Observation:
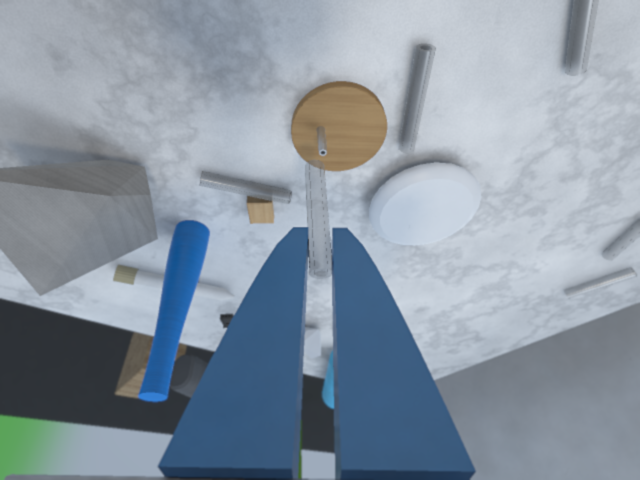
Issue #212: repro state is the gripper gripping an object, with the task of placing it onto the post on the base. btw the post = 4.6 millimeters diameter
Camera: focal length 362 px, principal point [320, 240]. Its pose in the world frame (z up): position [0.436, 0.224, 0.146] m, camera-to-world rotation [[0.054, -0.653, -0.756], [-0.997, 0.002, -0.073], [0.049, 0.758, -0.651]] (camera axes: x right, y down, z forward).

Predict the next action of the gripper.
Tilt the object's back end 9° towards the camera, pivoting on its leading end. Shift the object 4.4 mm right and 4.1 mm away from the camera. Then slide it straight on.
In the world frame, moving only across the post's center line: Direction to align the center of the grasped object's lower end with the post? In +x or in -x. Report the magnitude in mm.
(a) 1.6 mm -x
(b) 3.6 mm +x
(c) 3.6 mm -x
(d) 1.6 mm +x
c
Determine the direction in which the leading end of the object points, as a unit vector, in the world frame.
[0.16, 0.01, -0.99]
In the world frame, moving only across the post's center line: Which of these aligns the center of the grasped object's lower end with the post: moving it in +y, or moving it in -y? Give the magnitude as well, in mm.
4.8 mm -y
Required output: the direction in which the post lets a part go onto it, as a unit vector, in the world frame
[0.00, 0.00, -1.00]
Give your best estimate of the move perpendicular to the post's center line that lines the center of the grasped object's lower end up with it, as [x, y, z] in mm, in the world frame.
[-3.6, -4.8, 0.0]
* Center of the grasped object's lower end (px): [314, 166]
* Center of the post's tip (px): [322, 152]
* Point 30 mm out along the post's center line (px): [326, 194]
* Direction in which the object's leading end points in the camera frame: [-0.05, -0.85, 0.52]
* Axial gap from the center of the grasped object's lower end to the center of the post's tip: 15.3 mm
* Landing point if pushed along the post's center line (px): [313, 146]
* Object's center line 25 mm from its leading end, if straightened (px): [317, 204]
